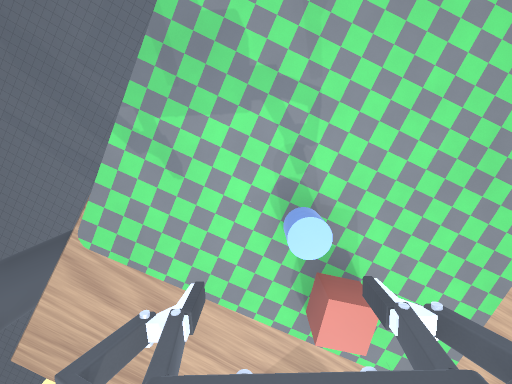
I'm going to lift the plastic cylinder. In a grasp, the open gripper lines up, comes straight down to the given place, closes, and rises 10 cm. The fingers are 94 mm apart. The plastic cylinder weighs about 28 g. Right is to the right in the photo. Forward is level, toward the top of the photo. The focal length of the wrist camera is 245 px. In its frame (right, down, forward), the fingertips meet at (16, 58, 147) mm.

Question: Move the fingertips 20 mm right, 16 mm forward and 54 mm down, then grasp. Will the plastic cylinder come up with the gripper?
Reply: Yes

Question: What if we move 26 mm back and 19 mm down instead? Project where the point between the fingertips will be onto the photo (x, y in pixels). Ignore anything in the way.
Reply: (280, 307)

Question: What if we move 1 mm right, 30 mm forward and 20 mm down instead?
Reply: (282, 230)

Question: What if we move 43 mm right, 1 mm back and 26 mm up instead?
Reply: (376, 321)

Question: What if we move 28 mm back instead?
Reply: (282, 329)

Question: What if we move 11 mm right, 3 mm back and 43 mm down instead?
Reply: (292, 261)

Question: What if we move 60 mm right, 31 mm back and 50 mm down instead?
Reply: (350, 290)

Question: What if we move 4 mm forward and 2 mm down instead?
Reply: (282, 280)

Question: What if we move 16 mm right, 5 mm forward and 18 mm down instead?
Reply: (305, 267)
